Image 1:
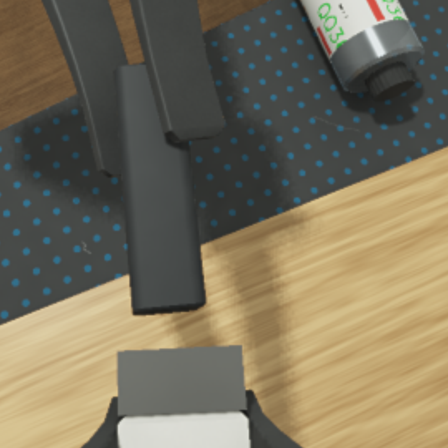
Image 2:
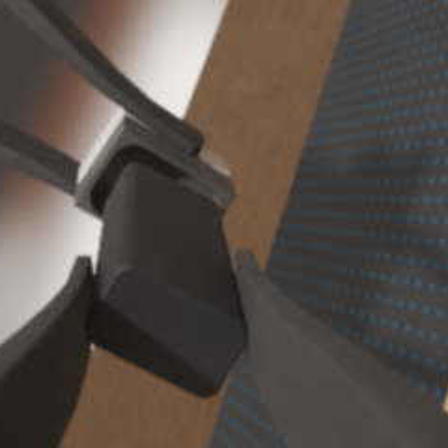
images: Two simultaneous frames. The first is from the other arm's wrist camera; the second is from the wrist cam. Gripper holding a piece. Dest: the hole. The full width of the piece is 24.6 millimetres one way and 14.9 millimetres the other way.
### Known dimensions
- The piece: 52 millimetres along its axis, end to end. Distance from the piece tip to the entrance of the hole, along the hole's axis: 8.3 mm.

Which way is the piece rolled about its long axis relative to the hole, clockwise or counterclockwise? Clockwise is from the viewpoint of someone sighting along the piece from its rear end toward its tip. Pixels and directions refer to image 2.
Counterclockwise

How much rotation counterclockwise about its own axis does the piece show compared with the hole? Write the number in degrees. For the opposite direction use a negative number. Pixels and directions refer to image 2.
5

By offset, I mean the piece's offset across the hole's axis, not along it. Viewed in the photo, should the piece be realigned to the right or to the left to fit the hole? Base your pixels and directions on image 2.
Left

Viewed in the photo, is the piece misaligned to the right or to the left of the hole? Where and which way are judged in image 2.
Right

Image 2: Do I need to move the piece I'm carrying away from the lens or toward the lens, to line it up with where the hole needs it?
I need to move it away from the lens.

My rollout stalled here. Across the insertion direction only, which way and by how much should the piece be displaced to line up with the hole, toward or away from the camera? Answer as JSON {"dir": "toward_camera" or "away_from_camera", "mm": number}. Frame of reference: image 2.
{"dir": "away_from_camera", "mm": 2.0}

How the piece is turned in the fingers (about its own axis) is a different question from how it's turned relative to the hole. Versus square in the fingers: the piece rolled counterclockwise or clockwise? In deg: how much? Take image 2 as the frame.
Clockwise, 30°

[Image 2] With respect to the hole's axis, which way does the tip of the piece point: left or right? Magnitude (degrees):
Right, 1°

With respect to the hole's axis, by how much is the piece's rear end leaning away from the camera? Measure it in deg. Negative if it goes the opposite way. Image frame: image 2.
-4

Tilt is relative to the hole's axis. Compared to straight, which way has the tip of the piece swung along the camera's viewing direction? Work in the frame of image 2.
Away from the camera
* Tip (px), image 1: (167, 311)
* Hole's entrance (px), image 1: (180, 351)
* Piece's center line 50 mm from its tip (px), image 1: (146, 91)
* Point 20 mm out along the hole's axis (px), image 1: (176, 255)
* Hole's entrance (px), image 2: (155, 201)
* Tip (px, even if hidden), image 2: (161, 208)
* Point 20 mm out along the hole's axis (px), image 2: (158, 242)
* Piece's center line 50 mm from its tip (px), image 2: (166, 328)
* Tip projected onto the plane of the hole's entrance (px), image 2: (160, 193)
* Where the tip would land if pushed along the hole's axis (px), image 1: (169, 352)
